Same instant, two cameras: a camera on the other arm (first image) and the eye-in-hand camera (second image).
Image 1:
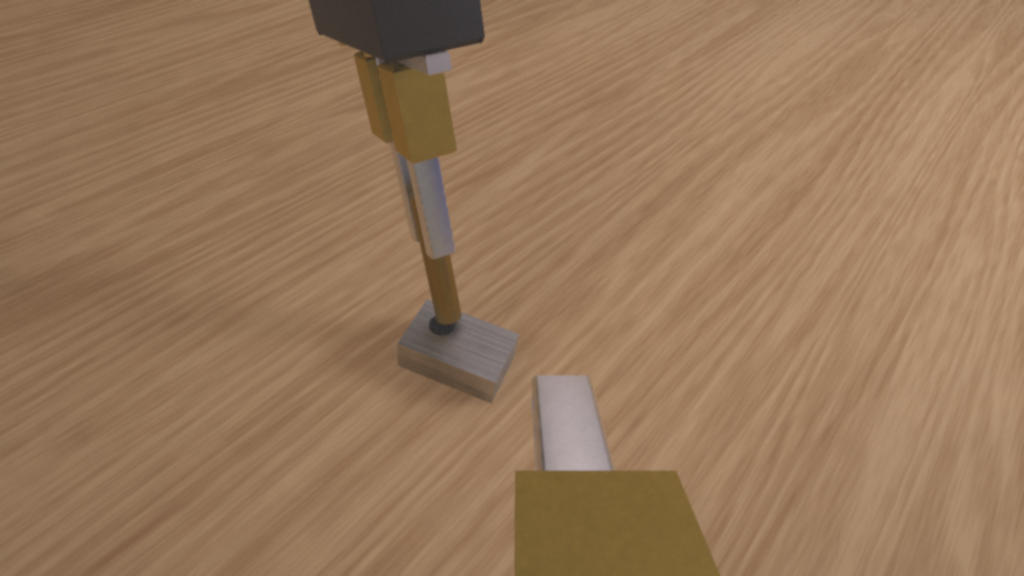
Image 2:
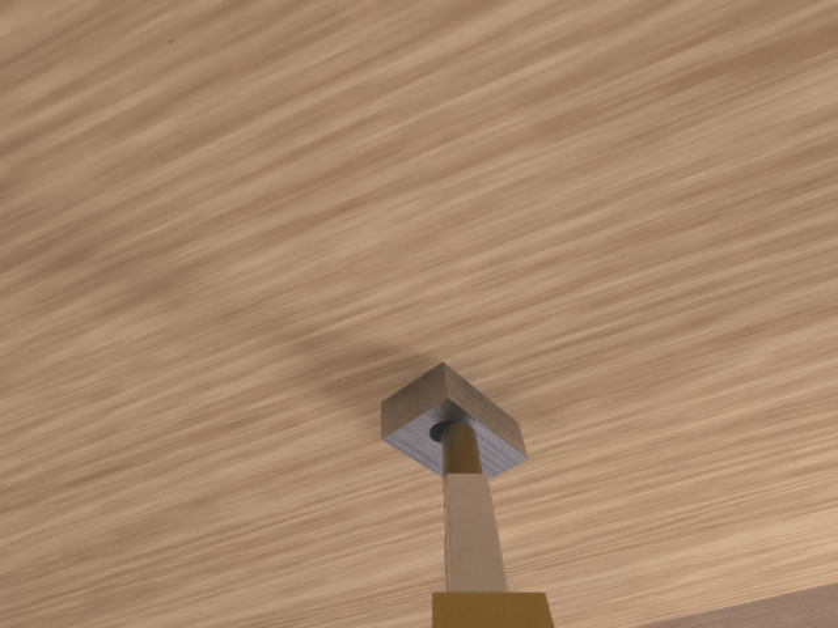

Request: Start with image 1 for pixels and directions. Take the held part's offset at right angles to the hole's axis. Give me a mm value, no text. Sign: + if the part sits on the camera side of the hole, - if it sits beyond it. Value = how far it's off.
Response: -2.5
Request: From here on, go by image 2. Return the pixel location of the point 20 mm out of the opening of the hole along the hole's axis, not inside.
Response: [453, 483]
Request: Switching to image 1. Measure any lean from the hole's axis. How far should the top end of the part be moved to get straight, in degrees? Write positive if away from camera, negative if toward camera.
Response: -17°
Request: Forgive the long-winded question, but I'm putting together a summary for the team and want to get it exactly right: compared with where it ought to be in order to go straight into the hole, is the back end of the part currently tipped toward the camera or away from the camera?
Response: Away
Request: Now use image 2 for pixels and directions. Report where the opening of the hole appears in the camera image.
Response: [446, 432]
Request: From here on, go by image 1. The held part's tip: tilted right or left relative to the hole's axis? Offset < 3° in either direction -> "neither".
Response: Right
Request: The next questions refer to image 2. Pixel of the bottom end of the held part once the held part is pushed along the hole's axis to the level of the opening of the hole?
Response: [457, 430]
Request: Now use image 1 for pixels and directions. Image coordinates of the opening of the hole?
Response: [441, 325]
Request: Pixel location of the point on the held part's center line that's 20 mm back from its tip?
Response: [441, 280]
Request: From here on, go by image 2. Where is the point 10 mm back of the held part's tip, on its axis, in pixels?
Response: [460, 455]
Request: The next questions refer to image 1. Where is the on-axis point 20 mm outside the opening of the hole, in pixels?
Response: [443, 297]
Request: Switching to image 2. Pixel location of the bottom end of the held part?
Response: [459, 438]
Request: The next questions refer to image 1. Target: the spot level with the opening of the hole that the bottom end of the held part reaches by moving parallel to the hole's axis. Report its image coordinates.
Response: [448, 321]
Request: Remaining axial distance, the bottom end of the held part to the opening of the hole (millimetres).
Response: 3.4 mm
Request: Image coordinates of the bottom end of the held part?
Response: [448, 316]
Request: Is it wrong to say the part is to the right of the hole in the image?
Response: No
